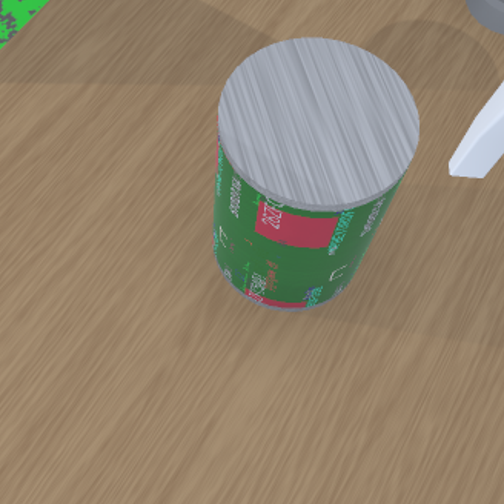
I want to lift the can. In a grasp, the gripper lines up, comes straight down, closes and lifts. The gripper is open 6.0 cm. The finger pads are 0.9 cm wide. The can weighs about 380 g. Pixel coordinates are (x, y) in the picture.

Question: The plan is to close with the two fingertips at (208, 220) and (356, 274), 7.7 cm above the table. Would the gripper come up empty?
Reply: Yes.
